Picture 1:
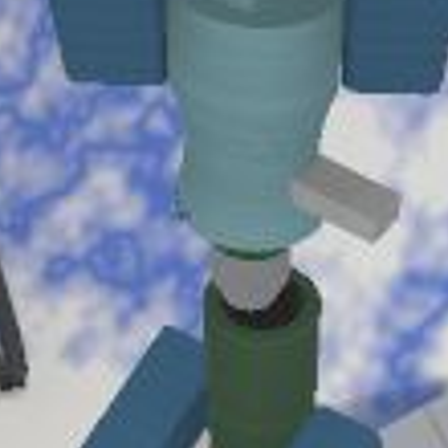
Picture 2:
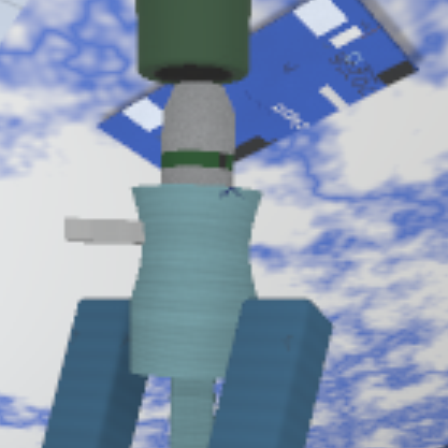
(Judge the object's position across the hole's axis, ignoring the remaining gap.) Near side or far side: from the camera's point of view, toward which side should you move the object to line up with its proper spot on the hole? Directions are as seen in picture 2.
Far side
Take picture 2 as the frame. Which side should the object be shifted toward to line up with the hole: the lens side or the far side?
the far side
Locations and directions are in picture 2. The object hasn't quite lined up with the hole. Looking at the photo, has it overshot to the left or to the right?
It has overshot to the right.
